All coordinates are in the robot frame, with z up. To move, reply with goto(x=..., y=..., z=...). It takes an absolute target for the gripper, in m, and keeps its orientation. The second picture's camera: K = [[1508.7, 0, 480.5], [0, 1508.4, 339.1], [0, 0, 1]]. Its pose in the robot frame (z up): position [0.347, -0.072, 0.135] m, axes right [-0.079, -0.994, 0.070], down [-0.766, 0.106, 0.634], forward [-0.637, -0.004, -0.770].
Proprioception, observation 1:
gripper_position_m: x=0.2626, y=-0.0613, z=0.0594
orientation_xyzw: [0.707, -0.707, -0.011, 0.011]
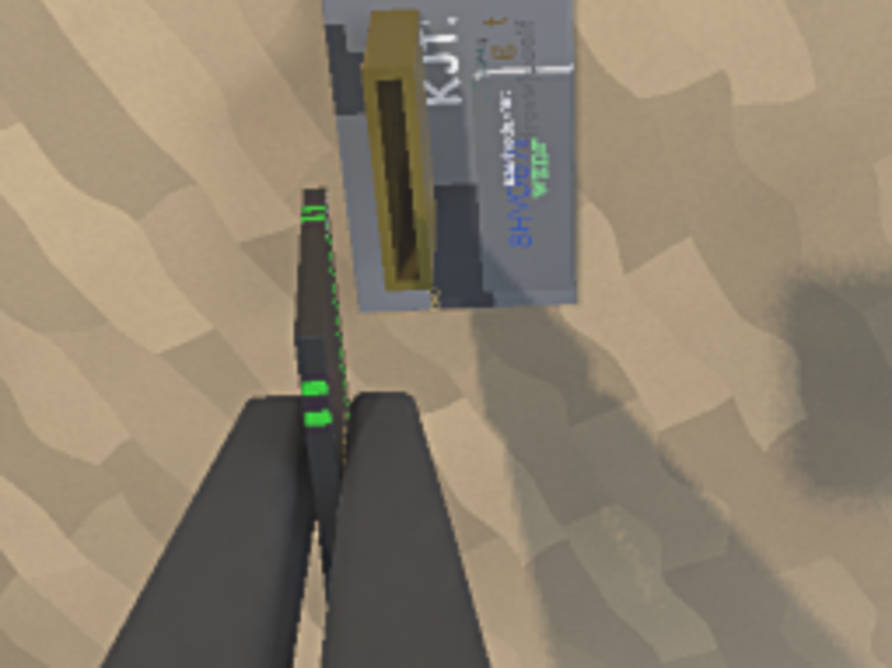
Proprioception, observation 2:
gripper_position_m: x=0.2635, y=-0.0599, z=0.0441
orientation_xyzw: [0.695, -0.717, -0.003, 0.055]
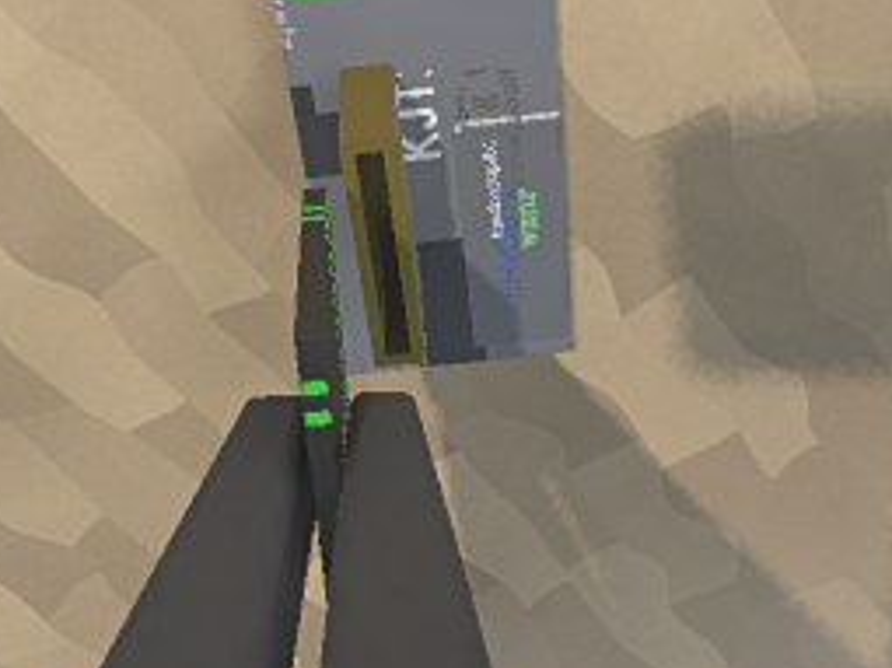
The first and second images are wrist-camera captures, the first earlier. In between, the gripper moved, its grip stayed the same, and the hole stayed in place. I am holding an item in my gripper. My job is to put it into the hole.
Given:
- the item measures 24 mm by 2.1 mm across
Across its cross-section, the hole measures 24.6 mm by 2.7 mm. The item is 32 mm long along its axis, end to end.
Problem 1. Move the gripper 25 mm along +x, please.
goto(x=0.2885, y=-0.0599, z=0.0441)

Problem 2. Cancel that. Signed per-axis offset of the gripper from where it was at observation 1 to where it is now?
x=0.0009, y=0.0014, z=-0.0153
